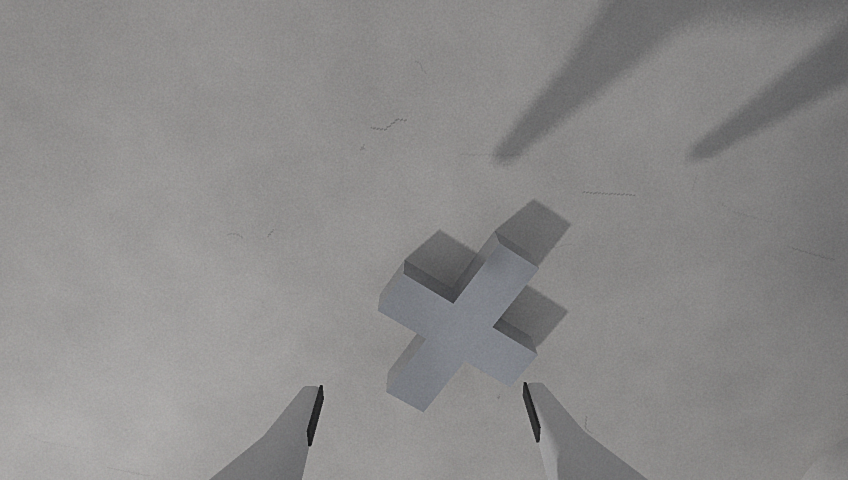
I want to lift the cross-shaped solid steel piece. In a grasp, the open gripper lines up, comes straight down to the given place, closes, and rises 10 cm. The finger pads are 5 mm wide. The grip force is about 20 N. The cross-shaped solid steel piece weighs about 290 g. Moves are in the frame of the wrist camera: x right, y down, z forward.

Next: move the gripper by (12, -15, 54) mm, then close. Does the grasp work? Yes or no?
Yes

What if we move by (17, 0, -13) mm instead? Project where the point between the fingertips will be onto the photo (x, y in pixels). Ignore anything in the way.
(480, 403)

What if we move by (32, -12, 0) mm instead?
(524, 353)

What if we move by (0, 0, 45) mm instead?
(423, 358)

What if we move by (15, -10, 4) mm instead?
(469, 354)

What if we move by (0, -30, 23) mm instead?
(423, 287)

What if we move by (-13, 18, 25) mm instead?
(386, 419)

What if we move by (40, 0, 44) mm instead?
(523, 359)
